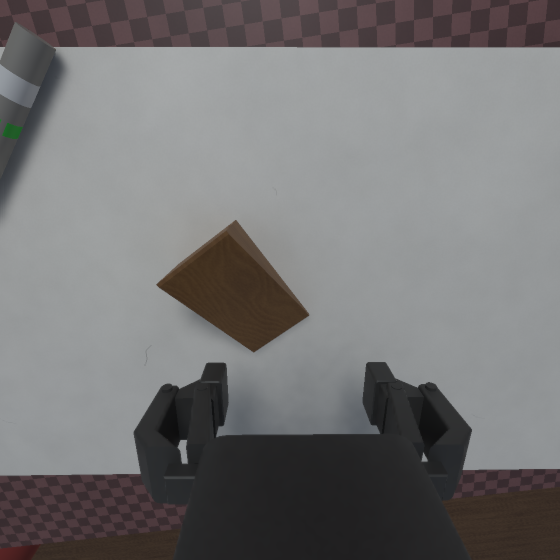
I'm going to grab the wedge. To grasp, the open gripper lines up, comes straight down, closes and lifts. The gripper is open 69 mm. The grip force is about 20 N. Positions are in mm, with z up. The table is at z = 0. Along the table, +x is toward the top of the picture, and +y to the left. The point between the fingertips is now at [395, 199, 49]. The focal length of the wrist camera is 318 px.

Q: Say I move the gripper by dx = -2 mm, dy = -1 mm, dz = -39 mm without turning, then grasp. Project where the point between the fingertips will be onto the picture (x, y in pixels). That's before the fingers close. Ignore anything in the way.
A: [294, 347]

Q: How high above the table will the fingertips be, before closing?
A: 10 mm

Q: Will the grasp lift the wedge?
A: No.

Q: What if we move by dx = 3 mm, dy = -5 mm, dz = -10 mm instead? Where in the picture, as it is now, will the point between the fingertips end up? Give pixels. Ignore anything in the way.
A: [303, 367]

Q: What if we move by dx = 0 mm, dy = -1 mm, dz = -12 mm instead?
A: [297, 369]
